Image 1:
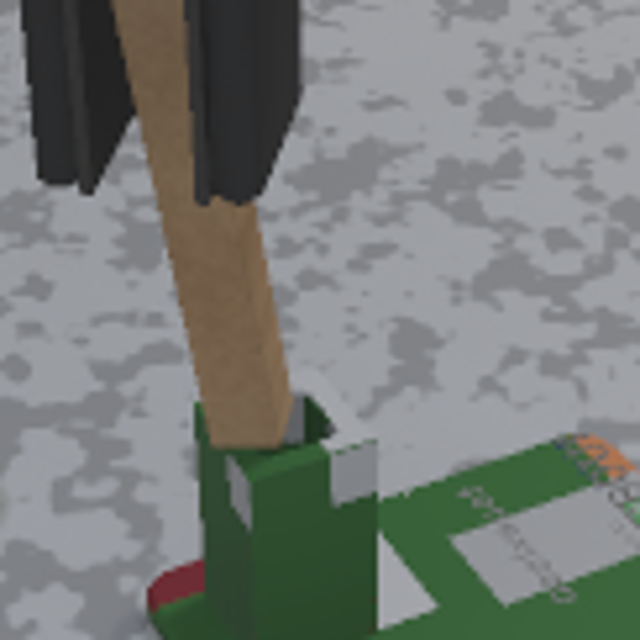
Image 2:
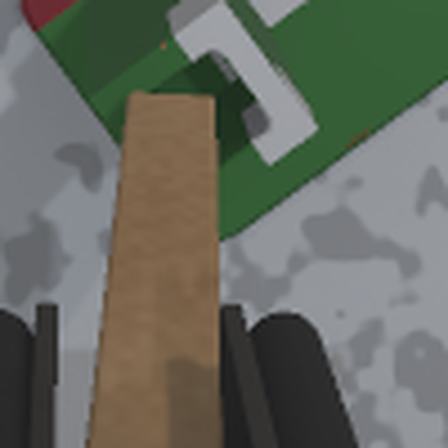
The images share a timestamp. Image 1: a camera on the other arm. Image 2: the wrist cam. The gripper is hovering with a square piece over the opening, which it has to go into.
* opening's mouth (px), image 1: (283, 422)
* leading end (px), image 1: (252, 421)
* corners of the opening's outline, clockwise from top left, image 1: (229, 411), (303, 388), (338, 433), (263, 457)
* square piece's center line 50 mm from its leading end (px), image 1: (175, 51)
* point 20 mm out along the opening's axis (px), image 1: (278, 277)
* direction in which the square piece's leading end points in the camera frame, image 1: [0.16, 0.85, 0.51]
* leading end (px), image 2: (170, 136)
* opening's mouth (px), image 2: (204, 116)
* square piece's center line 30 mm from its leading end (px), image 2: (161, 340)
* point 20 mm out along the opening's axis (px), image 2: (231, 213)
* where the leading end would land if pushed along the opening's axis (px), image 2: (169, 132)
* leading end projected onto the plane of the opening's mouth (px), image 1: (252, 427)
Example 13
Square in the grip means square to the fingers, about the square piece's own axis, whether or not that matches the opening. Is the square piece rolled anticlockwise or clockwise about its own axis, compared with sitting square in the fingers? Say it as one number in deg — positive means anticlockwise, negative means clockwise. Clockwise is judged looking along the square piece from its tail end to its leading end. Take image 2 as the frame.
0
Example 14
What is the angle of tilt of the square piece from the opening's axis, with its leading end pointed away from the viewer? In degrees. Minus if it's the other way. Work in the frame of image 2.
-4
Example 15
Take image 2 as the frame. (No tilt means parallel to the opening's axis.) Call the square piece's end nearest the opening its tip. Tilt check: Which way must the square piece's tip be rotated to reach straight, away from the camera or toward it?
The tip must be rotated 4° away from the camera.
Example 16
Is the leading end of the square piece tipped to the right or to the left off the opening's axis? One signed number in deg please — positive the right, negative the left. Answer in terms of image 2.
7
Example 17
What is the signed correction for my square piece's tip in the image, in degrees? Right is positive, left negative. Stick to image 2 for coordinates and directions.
-7°
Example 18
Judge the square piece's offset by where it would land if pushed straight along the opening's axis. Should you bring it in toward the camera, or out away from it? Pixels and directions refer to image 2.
In toward the camera
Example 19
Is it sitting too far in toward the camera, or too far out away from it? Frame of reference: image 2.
Too far out away from it
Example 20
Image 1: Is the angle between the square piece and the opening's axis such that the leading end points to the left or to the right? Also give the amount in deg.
right, 7°
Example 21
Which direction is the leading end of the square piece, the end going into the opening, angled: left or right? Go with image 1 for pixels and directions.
right
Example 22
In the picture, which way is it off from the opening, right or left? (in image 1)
left
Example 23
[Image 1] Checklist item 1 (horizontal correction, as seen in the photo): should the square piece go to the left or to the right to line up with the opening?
Right
